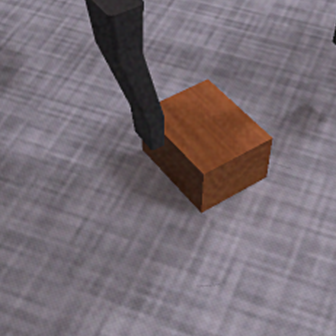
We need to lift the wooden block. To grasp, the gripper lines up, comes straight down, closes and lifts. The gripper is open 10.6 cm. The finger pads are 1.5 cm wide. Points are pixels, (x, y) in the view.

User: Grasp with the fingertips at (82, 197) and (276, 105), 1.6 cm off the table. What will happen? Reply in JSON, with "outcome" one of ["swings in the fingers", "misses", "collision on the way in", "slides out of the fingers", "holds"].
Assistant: {"outcome": "holds"}
